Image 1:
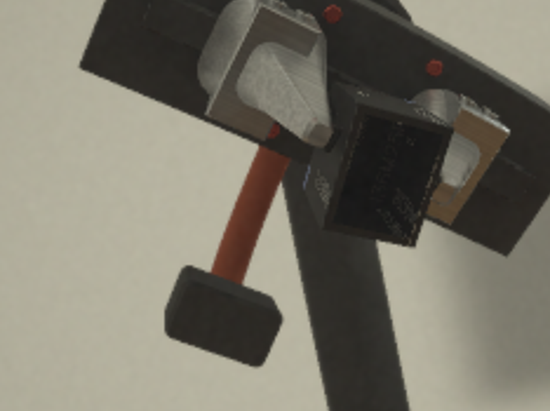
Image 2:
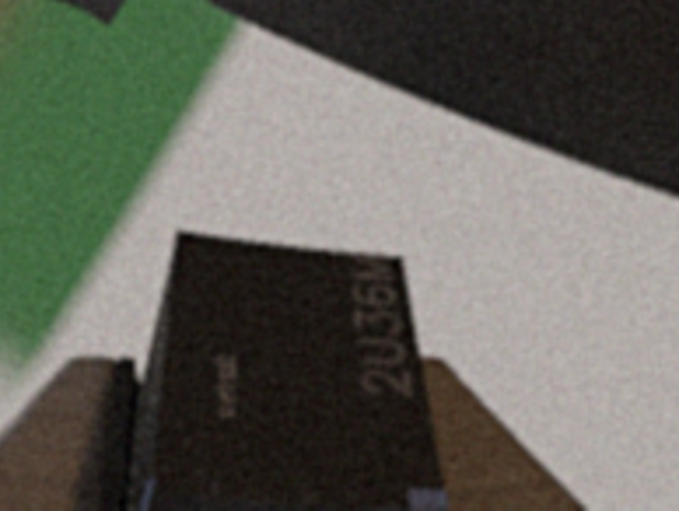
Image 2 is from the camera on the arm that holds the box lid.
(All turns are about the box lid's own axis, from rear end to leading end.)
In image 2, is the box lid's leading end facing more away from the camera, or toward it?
Away

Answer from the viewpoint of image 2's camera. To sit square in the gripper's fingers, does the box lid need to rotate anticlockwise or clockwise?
Anticlockwise

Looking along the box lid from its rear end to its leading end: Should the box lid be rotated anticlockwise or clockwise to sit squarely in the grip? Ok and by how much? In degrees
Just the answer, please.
Anticlockwise, 11 deg
